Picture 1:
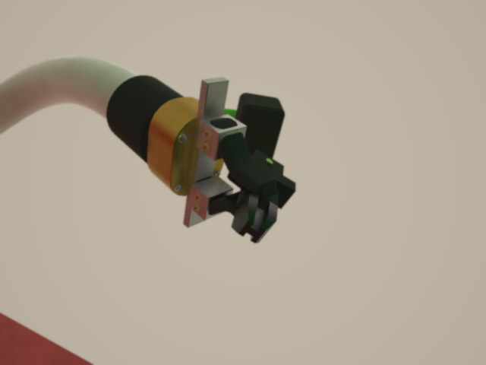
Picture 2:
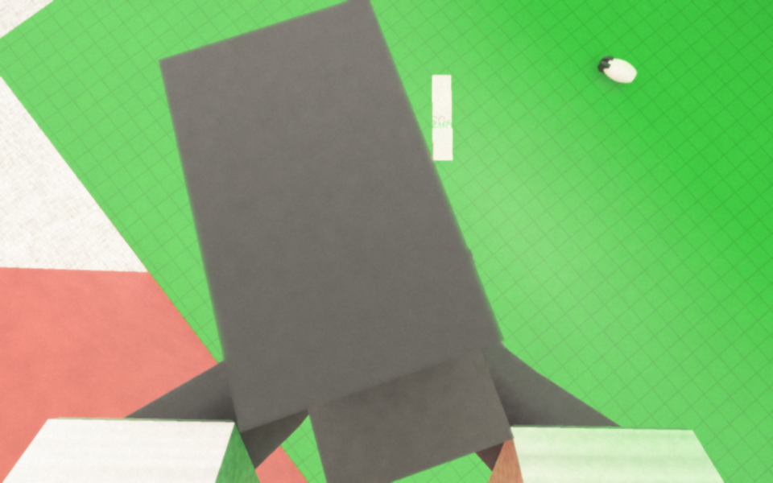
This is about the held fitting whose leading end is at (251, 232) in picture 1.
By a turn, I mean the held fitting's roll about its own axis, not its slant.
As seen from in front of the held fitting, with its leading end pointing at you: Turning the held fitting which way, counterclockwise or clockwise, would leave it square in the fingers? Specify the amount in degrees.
Counterclockwise, 20°

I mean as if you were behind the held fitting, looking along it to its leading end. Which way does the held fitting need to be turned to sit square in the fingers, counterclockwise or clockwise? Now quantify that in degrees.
Clockwise, 20°

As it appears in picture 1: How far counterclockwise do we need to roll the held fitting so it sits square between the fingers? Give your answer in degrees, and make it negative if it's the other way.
20

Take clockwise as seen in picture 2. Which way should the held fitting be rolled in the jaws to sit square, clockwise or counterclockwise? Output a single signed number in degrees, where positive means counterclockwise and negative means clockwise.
-20
